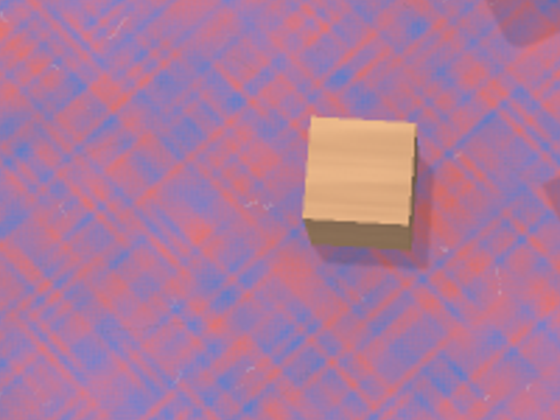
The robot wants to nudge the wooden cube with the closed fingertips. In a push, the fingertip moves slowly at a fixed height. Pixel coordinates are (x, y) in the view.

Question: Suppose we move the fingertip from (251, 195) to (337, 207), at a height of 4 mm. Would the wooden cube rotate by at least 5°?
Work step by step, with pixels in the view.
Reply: In the view, it goes mostly right.
The center of mass is at (362, 185). Projected to the push's height, it's at (364, 195).
The push's line passes below the center of mass.
Pushing right, below the center of mass, turns it counterclockwise.
Answer: Yes.
